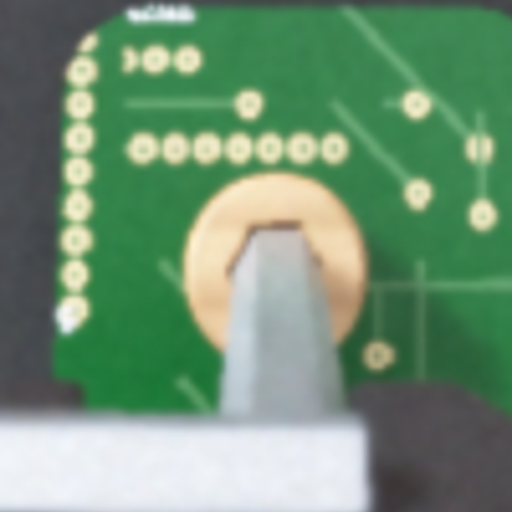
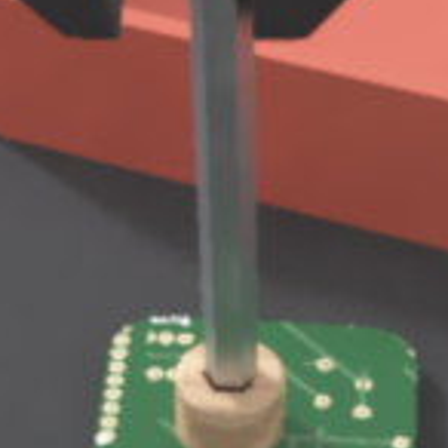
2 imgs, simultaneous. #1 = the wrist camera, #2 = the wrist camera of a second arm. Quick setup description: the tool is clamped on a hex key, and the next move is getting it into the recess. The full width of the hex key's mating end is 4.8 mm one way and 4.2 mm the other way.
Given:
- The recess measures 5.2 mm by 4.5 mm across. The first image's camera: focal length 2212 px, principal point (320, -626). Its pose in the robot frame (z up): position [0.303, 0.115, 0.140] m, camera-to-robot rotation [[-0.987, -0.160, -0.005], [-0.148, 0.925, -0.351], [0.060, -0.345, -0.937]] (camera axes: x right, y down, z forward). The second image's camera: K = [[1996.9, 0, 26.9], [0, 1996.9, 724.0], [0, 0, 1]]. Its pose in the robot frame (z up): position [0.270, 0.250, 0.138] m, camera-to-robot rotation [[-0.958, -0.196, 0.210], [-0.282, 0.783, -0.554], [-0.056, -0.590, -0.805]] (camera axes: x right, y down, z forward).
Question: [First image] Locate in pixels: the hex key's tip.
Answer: (278, 270)

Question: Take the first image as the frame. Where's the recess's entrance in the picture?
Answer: (277, 270)

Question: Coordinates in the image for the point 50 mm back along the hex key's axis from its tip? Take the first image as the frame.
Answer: (286, 480)

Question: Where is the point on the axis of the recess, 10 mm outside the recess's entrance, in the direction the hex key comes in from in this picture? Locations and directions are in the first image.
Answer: (285, 277)

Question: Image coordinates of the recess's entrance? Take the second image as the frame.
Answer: (230, 373)

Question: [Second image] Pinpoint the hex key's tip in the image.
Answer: (231, 370)

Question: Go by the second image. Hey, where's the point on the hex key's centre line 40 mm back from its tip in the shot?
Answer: (222, 12)

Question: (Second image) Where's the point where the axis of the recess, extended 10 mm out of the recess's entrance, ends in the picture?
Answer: (233, 289)

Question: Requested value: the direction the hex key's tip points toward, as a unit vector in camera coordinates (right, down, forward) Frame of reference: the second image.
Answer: [0.10, 0.51, 0.85]

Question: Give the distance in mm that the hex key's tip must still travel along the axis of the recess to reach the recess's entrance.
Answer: 0.4 mm

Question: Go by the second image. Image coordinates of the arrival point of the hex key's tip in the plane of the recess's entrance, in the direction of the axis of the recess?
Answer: (231, 372)

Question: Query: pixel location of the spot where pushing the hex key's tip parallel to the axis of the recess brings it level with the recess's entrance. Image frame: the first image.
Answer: (277, 270)

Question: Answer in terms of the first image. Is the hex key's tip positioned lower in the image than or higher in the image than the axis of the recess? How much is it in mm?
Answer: 0.0 mm

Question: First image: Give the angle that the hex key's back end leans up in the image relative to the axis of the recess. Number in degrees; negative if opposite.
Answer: -5.5

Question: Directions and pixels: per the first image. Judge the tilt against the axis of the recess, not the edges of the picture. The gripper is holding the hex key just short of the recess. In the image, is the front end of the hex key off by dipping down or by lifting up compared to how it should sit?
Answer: up

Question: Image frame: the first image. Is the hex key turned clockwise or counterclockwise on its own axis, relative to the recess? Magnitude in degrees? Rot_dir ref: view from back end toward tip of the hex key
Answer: Clockwise, 0.6 degrees

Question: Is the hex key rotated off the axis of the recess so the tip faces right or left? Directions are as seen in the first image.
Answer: Right
